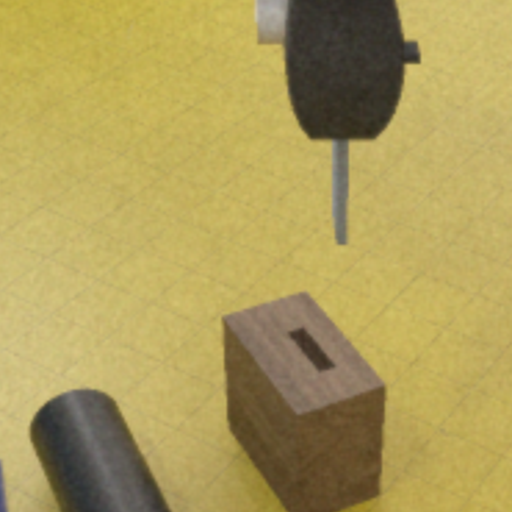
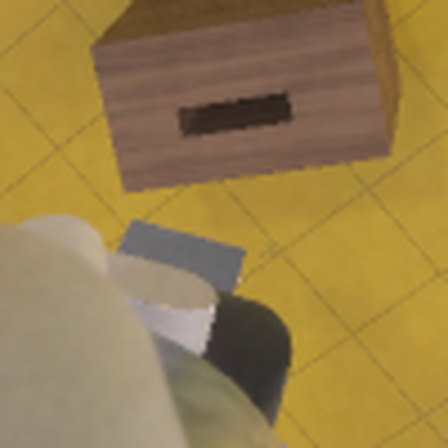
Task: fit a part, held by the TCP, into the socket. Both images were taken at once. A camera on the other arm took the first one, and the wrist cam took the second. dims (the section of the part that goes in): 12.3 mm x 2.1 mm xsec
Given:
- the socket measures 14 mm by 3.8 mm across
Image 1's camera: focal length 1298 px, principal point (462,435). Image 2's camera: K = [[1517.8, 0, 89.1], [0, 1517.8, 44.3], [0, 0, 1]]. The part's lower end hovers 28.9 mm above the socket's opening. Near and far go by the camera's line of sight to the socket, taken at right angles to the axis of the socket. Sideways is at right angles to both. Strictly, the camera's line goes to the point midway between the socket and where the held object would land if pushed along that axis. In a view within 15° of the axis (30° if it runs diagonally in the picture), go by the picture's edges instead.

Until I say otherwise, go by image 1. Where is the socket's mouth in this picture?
(311,349)

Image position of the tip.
(339,226)

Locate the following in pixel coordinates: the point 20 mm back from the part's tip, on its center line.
(339,129)

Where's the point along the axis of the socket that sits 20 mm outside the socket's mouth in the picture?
(311,267)

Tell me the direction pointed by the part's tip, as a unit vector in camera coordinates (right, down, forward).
[-0.07, 0.74, 0.67]

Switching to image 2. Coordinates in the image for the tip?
(187,242)

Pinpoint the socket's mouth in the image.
(234,115)

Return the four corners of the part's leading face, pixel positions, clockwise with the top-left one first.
(135,219), (243,248), (239,265), (132,236)

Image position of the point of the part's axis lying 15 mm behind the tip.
(164,301)

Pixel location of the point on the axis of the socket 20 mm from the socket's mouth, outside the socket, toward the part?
(207,169)

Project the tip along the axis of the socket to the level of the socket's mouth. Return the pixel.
(228,154)

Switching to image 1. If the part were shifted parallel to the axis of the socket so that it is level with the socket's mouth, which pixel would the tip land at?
(336,347)

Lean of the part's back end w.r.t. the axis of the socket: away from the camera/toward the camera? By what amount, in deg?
1° away

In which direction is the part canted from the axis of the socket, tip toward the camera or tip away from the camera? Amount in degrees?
1° toward

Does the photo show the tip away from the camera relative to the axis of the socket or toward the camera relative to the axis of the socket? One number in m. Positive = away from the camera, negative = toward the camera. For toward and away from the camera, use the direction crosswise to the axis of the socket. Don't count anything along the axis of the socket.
0.0008

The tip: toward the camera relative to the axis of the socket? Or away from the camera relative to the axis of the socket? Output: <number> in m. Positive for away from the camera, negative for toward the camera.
0.0008

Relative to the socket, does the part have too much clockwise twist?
Yes.

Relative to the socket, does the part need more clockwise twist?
No.

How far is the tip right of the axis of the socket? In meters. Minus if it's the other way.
0.0050

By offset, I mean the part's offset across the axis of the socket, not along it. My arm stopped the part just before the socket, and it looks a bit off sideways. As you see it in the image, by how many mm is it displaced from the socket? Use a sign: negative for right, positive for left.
-5.0 mm
